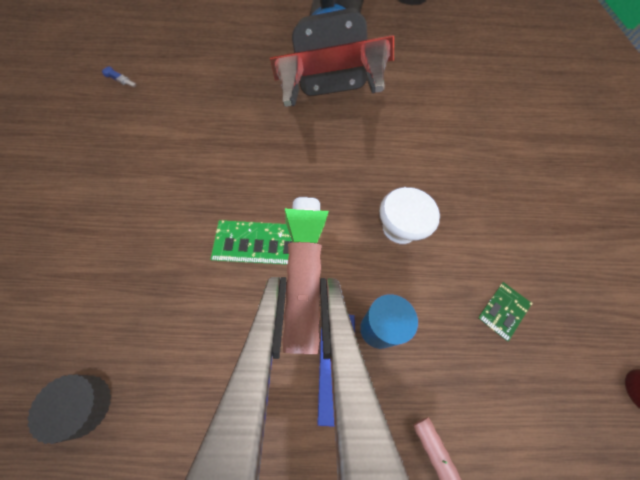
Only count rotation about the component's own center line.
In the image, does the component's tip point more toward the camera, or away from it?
away
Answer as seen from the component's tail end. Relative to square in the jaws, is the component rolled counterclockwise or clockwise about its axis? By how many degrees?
2.0 degrees clockwise
